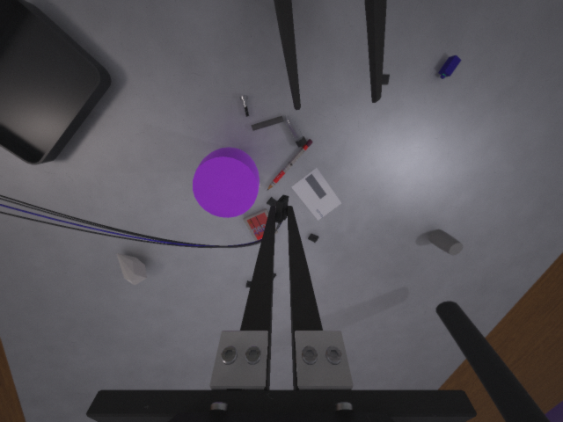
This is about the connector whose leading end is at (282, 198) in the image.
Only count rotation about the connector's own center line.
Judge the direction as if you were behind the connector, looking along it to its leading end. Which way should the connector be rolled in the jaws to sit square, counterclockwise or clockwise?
Clockwise

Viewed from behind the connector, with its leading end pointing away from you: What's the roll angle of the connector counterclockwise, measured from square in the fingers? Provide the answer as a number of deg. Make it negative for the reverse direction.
+21

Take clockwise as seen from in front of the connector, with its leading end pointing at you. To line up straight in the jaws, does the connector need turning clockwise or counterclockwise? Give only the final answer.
Counterclockwise
